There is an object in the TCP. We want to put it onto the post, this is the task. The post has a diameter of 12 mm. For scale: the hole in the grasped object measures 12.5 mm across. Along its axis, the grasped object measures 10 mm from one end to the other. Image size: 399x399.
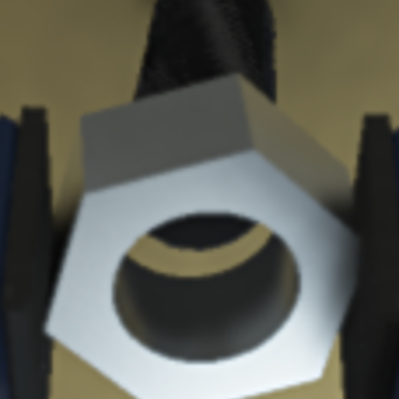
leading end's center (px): (193,204)
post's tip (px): (195,180)
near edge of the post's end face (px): (204,107)
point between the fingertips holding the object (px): (200,208)
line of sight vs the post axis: 22°
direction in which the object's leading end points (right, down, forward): [-0.04, -0.55, 0.83]
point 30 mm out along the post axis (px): (173,372)
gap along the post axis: 4.4 mm
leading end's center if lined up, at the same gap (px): (193,203)
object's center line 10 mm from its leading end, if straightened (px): (187,262)
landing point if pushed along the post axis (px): (196,182)
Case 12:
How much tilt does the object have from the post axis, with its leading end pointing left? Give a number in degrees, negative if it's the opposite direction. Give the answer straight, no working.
+8
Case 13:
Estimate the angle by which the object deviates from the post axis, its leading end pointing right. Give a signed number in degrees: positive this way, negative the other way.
-8
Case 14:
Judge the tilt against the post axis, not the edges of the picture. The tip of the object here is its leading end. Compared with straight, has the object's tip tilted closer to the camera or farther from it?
Closer to the camera.
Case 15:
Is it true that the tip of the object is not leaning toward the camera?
No
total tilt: 13°
